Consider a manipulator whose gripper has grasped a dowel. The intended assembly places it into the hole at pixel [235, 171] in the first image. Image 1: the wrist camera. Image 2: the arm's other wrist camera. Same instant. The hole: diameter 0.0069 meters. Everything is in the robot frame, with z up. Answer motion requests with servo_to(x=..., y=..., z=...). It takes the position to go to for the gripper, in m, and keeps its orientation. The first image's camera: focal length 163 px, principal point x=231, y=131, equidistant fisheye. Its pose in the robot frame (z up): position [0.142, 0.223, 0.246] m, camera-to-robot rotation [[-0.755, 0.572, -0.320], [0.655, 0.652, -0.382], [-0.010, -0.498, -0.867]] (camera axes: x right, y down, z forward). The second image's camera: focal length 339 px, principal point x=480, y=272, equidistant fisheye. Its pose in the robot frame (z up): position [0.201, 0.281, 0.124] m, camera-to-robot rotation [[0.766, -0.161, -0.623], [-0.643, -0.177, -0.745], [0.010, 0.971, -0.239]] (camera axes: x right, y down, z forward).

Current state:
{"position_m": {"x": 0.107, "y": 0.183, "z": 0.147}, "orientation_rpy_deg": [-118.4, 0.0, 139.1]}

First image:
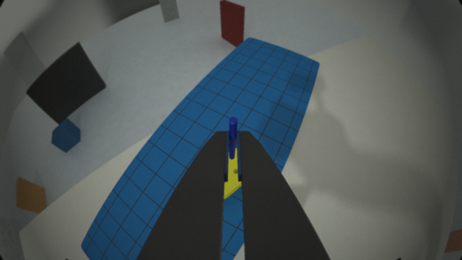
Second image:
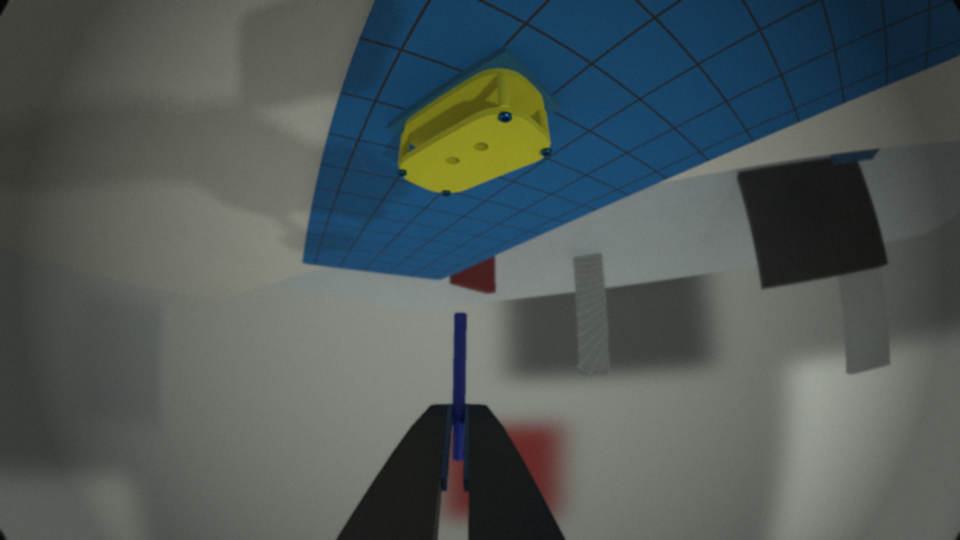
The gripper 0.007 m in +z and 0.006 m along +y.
servo_to(x=0.107, y=0.189, z=0.154)

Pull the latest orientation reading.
[-118.4, 0.0, 139.1]
